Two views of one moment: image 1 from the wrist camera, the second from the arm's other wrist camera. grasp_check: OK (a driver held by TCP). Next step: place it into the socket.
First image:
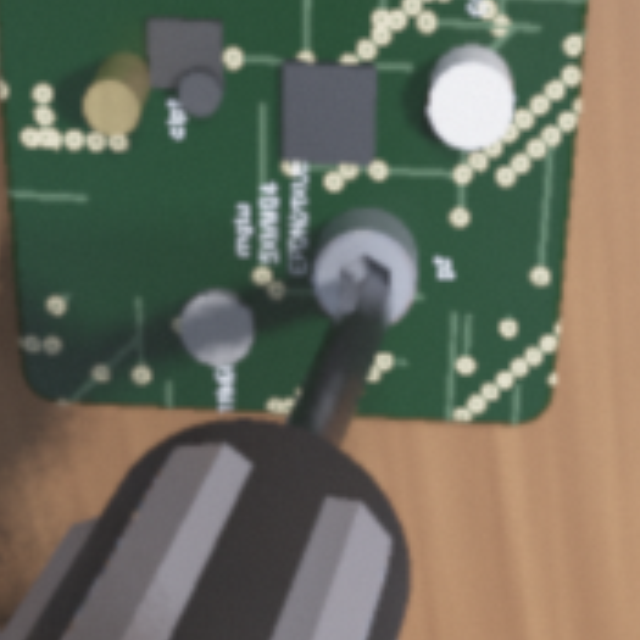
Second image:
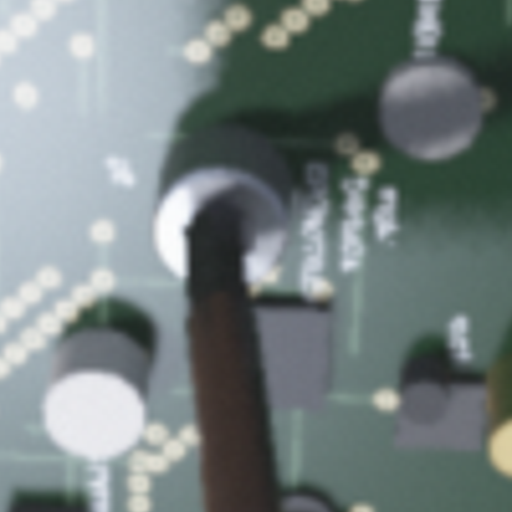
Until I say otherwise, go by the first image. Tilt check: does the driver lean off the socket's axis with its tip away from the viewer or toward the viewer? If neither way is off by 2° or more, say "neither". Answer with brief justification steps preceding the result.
If it were straight, the driver would be seen about 21° from end-on
It's seen about 20° from end-on
Its rear end leans 21 - 20 = 1° toward the viewer, so its tip points away from the viewer
Final answer: neither
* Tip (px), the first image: [370, 300]
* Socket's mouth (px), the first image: [364, 283]
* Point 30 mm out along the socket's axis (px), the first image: [351, 427]
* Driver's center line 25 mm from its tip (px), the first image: [325, 404]
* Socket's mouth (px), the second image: [220, 233]
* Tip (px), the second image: [210, 235]
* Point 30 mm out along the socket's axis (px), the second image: [200, 500]
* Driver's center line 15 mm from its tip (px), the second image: [227, 370]
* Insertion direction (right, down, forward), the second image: [0.00, -0.62, 0.78]
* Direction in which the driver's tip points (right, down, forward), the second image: [-0.10, -0.66, 0.75]
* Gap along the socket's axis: 1.8 mm
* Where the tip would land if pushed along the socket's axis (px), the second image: [212, 222]
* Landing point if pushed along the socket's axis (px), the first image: [370, 292]
